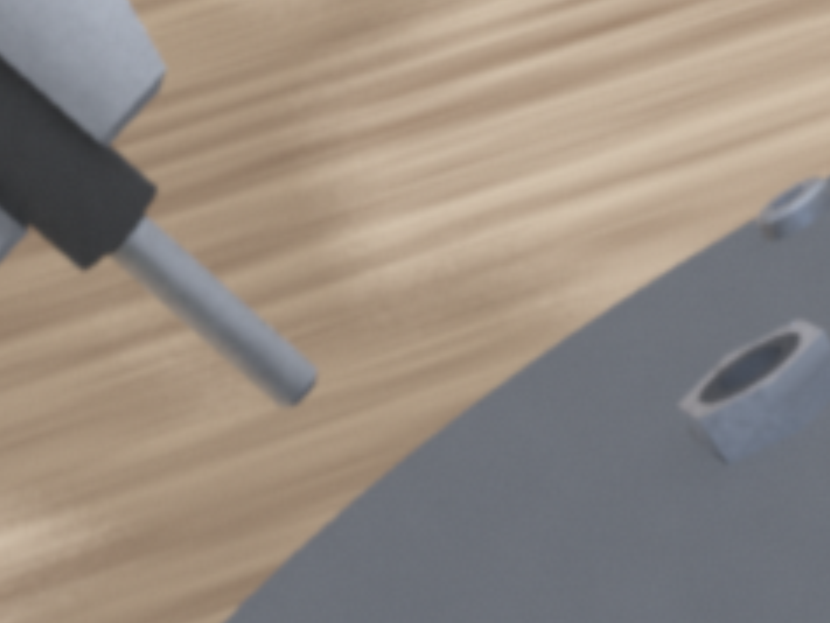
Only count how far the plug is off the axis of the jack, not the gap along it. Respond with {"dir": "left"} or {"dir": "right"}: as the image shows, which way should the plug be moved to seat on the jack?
{"dir": "right"}
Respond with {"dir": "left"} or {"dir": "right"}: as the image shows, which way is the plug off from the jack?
{"dir": "left"}
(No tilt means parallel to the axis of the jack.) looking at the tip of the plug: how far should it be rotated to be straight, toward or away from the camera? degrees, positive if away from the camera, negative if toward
-3°
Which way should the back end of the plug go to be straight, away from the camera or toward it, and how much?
Away from the camera, 3 degrees.
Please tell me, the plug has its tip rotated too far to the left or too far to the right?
Too far to the right.
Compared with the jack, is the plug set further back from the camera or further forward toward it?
Further back
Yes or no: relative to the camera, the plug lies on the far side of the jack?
Yes
